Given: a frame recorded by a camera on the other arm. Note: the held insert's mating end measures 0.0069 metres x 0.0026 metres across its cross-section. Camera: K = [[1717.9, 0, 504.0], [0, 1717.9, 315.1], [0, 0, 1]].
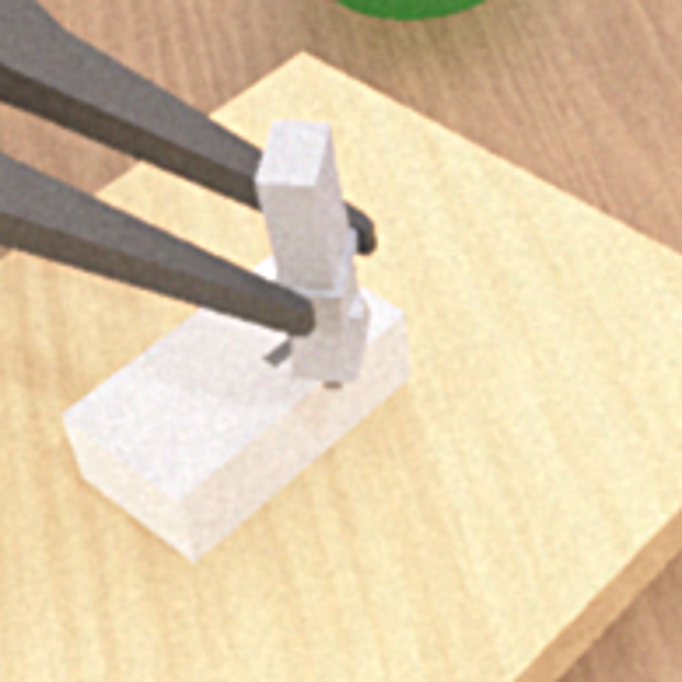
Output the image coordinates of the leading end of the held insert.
(337, 371)
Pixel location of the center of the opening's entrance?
(286, 349)
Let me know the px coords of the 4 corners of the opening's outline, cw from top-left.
(261, 358), (296, 330), (310, 339), (275, 368)
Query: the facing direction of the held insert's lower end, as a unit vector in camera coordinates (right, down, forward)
[0.05, 0.63, 0.78]
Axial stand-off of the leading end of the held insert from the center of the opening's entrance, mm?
2.8 mm
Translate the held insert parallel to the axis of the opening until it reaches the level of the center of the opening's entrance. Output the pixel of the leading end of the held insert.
(340, 384)
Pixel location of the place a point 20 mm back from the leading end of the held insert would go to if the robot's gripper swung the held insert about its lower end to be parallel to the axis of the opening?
(322, 273)
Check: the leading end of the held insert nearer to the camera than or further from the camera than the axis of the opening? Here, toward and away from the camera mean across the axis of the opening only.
Nearer
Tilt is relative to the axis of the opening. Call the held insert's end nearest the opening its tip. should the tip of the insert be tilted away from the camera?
no
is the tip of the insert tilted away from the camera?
yes
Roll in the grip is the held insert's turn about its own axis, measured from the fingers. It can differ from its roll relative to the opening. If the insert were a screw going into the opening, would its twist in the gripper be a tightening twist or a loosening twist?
It would be a loosening twist of 23 degrees.
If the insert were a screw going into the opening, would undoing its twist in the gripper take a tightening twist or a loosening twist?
It would take a tightening twist of 23 degrees.
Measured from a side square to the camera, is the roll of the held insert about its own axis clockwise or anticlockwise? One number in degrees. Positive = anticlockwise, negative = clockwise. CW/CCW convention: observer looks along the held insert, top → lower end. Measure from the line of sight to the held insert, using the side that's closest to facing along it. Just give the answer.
-19
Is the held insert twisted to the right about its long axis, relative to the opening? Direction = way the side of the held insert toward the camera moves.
Yes
